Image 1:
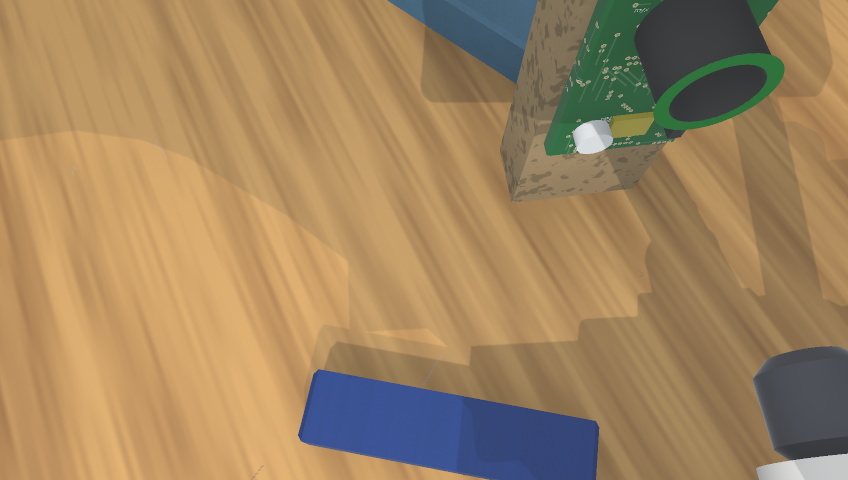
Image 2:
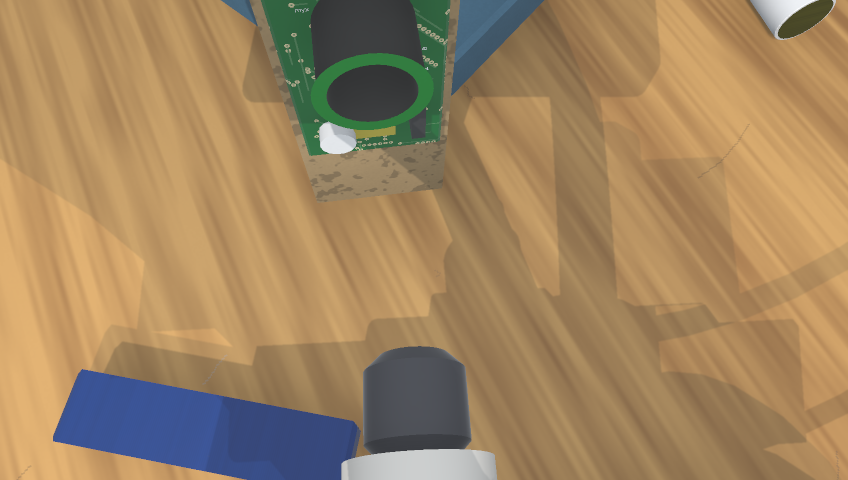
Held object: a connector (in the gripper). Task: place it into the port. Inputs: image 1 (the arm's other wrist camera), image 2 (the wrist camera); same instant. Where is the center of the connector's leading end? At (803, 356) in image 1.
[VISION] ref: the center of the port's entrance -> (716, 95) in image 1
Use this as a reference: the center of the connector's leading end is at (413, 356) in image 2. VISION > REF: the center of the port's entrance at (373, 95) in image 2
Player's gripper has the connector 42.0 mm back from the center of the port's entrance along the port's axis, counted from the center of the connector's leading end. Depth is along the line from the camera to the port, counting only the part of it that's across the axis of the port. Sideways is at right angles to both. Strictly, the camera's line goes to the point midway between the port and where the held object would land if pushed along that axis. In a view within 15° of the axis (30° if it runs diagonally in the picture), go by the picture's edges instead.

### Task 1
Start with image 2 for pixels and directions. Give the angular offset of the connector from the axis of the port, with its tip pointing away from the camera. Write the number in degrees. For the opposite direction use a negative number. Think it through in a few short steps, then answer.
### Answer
If it were straight, the connector would be seen about 79° from end-on
It's seen about 74° from end-on
Its back end leans 79 - 74 = 5° toward the camera, so its tip points away from the camera
Answer: 5

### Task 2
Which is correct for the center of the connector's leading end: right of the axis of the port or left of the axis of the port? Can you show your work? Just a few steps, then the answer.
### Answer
Tip at (413, 356), port at (373, 95)
Gap along the axis ≈ 42.0 mm
Pushed straight in, it lands at (380, 111)
Its miss has a component of 5.4 px right
Scale that way ≈ 6.05 px/mm
Offset = 5.4 / 6.05 = 0.9 mm
Answer: Right

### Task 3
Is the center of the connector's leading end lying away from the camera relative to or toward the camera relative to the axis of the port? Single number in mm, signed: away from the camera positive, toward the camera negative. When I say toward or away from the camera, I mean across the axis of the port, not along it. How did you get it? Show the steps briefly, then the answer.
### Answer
Image 2: tip at (413, 356), port at (373, 95)
Image 1: tip at (803, 356), port at (716, 95)
Let g be the gap along the axis, d the offset away from image 2's camera, and s the offset to the right in image 2
s ≈ 0.9 mm
In image 2 it looks 36.6 mm out along the axis: 0.8 g + 0.6 d = 36.6
In image 1 it looks -2.0 mm across the axis (right is positive): -0.56 d + 0.83 s = -2.0
Solving: g = 42.1 mm, d = 4.9 mm
Answer: 4.9

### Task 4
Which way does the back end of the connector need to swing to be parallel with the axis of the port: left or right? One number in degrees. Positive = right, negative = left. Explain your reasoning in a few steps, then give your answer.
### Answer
Tip at (413, 356)
10 mm back along its center line: (417, 429)
If it were straight, that would be at (423, 429)
The difference has a component of 6.3 px left
At about 7.39 px/mm, that's 6.3 / 7.39 = 0.9 mm
Its back end leans asin(0.9 / 10) = 5° that way, so its tip points right
Answer: 5
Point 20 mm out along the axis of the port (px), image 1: (760, 205)
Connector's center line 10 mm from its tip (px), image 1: (829, 429)
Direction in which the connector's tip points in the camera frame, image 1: [-0.05, -0.89, 0.46]
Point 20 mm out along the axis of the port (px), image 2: (387, 205)
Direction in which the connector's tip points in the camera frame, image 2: [-0.05, -0.89, 0.46]
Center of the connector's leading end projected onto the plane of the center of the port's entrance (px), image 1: (708, 111)

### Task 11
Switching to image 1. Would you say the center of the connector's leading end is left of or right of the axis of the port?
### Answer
Left

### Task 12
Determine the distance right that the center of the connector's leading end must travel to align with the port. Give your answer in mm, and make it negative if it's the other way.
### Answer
2.0
